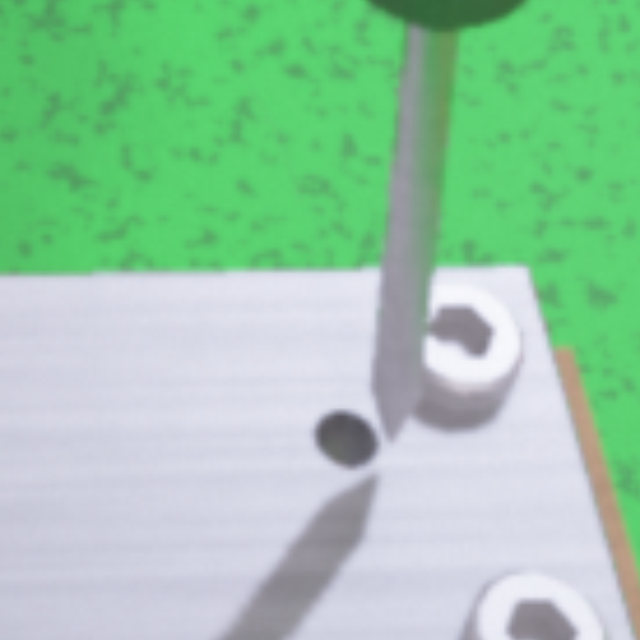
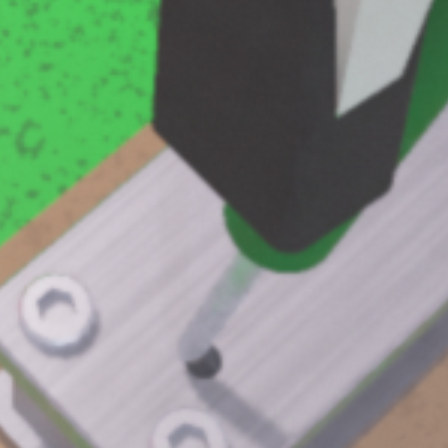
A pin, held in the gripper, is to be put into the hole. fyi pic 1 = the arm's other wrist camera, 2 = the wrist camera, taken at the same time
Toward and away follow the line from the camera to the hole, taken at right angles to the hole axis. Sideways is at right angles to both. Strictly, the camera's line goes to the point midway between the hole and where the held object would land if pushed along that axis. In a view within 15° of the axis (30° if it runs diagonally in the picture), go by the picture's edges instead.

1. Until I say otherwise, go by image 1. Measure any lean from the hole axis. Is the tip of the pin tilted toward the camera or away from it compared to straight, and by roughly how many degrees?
Toward the camera, 5°
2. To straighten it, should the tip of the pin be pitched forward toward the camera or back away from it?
The tip should be pitched back away from the camera.
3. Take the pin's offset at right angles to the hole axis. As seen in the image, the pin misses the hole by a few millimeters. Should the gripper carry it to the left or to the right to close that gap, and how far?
To the left, 2.0 mm
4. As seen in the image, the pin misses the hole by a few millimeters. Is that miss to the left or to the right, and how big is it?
To the right, 2.0 mm
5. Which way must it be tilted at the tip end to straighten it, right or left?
left
